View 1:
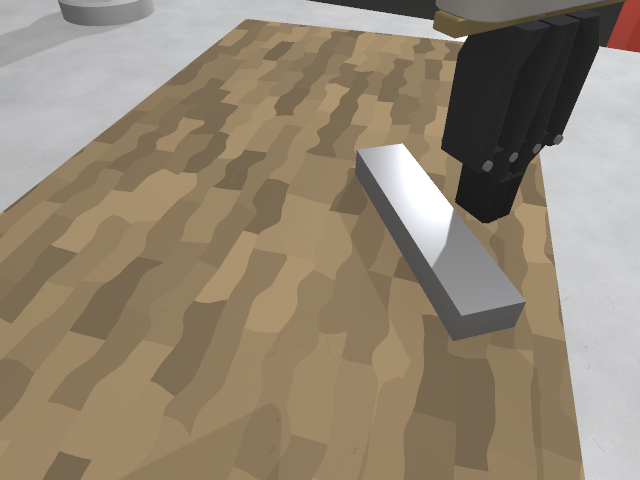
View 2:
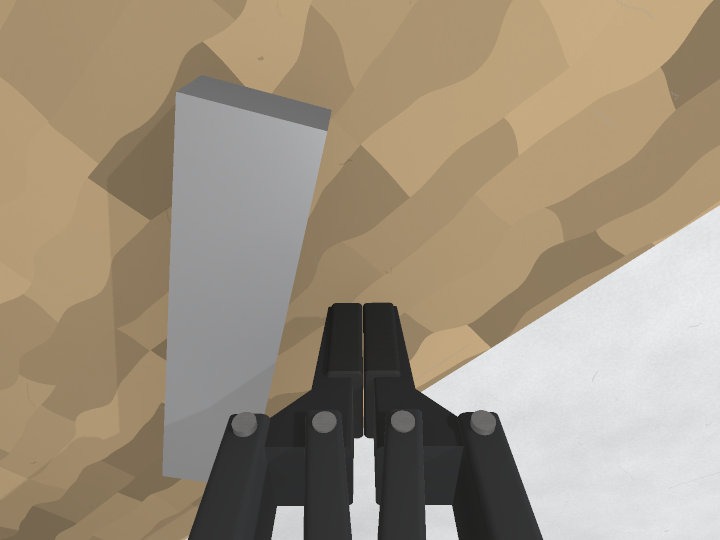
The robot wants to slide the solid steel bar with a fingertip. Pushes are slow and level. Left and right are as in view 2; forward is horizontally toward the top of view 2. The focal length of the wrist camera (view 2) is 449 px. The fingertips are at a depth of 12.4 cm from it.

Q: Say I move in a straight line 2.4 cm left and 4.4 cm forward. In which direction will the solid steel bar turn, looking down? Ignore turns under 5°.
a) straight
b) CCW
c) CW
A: b

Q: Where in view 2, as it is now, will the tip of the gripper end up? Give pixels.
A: (253, 183)

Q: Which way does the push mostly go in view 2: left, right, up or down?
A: up

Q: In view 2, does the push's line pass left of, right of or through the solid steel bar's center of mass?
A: Right of it
